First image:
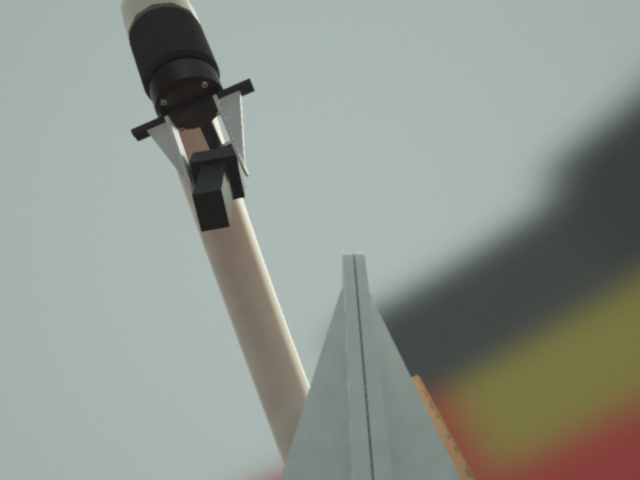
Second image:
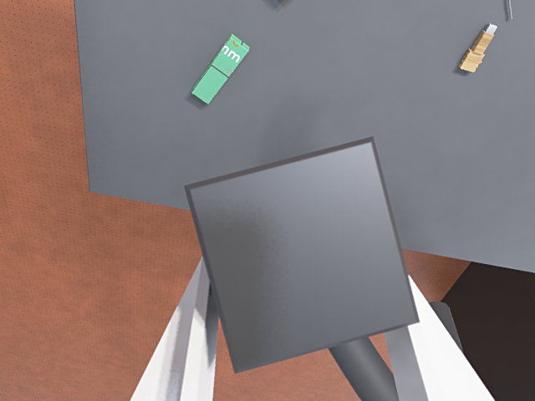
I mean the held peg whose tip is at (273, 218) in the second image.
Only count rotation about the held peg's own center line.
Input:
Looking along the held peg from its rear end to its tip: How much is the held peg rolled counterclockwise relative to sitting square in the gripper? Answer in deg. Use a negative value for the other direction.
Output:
13
